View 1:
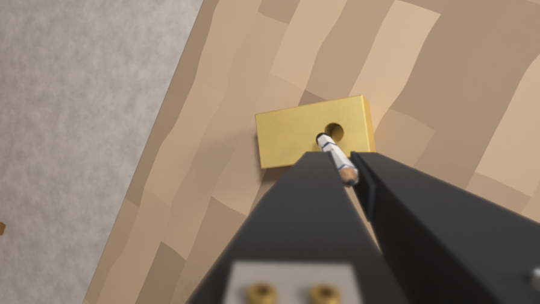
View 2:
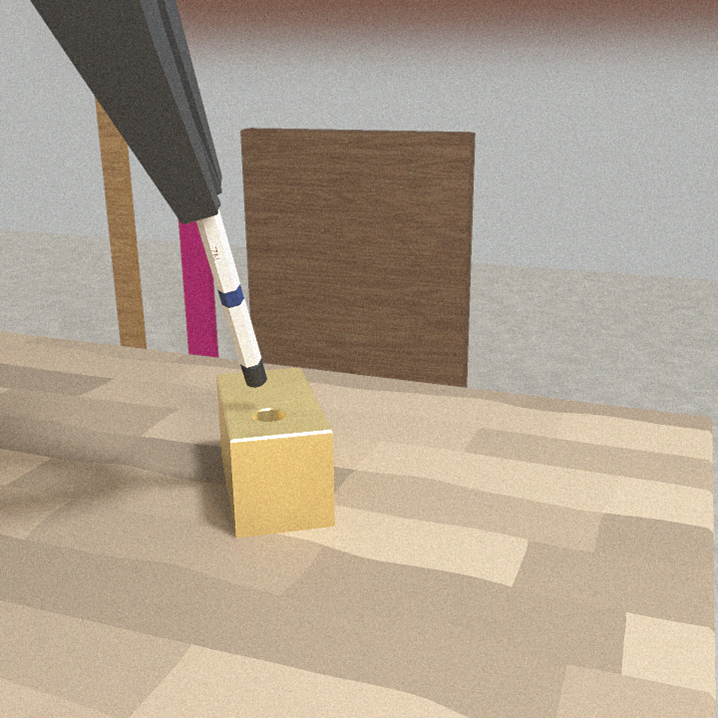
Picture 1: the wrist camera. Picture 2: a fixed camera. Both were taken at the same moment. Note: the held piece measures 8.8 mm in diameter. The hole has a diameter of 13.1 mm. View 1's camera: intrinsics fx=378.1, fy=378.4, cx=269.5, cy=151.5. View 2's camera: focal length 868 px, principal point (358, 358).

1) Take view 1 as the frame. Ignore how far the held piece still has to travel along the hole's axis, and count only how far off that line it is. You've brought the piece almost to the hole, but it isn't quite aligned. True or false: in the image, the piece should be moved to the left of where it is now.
False
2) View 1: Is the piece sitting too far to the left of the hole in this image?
Yes
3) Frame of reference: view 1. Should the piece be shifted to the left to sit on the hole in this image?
No
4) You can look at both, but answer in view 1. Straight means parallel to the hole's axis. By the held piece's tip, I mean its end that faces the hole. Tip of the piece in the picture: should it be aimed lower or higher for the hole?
lower
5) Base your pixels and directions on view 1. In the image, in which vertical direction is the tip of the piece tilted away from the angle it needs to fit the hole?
Up
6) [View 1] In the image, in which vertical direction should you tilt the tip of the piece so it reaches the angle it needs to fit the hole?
Down
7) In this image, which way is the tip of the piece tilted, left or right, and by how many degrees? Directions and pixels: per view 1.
Left, 18 degrees
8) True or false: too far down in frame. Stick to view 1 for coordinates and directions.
True
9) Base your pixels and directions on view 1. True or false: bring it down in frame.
False
